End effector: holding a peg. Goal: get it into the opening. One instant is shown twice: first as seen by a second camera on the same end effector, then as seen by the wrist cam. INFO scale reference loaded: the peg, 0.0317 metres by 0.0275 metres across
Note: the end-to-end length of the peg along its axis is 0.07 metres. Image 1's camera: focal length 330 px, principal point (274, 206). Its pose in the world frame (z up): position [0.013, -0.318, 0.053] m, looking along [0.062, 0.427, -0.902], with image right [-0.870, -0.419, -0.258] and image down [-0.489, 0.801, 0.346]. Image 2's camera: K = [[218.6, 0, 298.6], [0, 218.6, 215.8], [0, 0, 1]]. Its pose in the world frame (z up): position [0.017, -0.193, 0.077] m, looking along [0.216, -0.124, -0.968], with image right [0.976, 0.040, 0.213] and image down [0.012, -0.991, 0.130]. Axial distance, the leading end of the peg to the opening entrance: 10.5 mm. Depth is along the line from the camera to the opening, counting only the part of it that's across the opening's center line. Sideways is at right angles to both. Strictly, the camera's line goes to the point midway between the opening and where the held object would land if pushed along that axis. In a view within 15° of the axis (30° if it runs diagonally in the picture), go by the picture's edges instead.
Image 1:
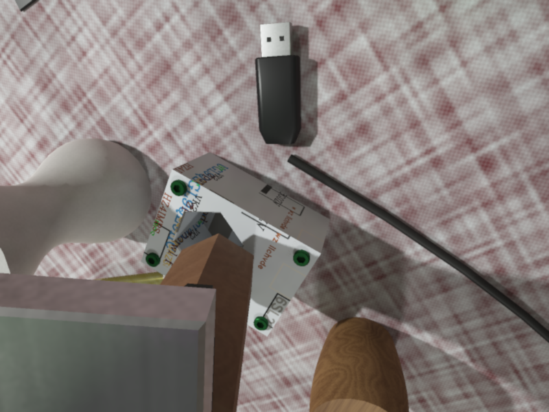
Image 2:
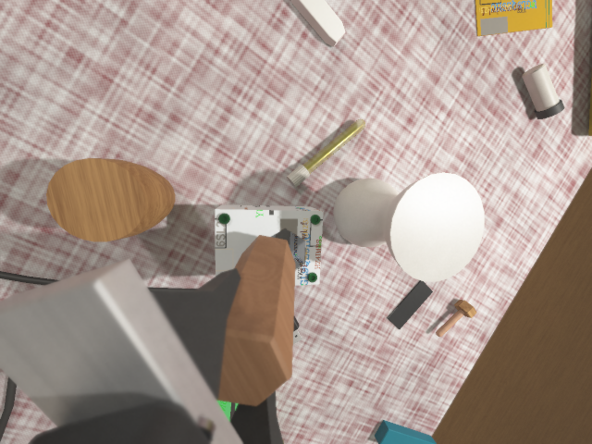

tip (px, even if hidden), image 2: (269, 257)
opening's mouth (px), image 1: (207, 243)

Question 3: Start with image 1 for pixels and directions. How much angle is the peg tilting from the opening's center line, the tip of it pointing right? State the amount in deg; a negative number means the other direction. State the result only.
-9

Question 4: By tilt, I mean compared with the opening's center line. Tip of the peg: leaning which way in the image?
Left

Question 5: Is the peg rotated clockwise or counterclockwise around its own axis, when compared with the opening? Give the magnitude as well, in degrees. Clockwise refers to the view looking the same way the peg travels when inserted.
21° counterclockwise

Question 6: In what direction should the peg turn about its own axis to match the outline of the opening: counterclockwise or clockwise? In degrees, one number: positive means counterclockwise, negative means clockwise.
-21
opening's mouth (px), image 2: (284, 253)
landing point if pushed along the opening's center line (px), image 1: (228, 256)
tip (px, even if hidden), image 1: (217, 269)
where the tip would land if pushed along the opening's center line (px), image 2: (267, 252)
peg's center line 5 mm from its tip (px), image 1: (215, 276)
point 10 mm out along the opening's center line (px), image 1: (195, 254)

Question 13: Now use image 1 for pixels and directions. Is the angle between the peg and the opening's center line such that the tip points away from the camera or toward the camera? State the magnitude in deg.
13° away

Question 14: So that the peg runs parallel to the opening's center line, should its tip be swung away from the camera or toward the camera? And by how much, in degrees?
13° toward

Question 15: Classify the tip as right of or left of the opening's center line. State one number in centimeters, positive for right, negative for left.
1.0

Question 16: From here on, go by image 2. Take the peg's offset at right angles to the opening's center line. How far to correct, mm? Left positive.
-10 mm

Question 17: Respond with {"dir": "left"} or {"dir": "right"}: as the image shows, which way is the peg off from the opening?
{"dir": "left"}
